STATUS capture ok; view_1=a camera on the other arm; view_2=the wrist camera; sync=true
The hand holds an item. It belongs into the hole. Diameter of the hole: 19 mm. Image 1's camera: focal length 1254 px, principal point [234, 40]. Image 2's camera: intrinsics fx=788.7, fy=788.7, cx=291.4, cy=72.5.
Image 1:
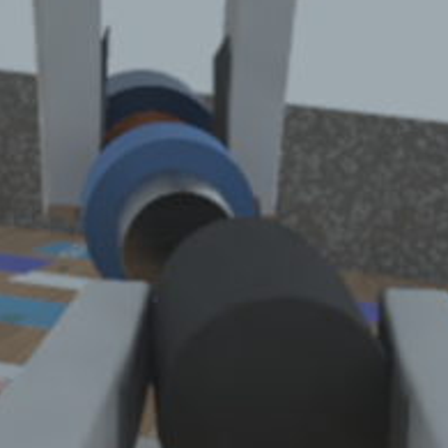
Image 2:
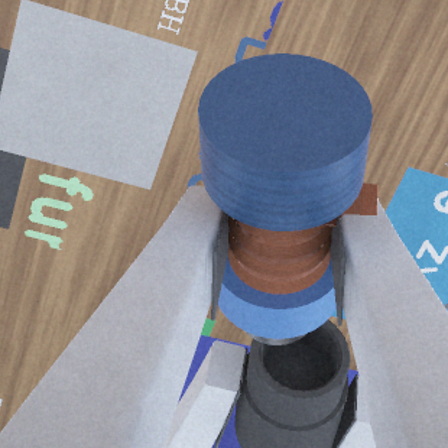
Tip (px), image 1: [180, 246]
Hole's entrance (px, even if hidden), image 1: [242, 300]
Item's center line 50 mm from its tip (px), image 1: [145, 160]
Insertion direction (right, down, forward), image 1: [0.10, 0.15, -0.98]
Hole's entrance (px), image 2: [300, 352]
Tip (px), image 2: [276, 309]
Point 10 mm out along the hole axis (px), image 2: [305, 328]
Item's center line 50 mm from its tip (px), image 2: [283, 155]
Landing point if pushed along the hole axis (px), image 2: [269, 354]
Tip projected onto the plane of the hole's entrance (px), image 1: [189, 288]

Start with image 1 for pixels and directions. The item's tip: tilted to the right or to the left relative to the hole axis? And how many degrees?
Right, 3.7 degrees

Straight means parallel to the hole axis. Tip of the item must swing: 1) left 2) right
1

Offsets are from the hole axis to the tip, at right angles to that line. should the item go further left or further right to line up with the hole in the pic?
further right

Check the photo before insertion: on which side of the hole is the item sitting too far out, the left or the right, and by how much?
The left, 6.8 mm

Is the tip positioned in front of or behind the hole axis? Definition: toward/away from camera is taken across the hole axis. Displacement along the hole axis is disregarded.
In front

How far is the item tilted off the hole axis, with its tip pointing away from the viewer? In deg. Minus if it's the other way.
2.2

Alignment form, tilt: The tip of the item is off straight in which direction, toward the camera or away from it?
The tip is off straight by 2.2° away from the camera.

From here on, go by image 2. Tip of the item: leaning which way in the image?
Right

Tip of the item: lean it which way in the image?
Left

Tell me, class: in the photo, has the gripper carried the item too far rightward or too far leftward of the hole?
It has carried it too far leftward.
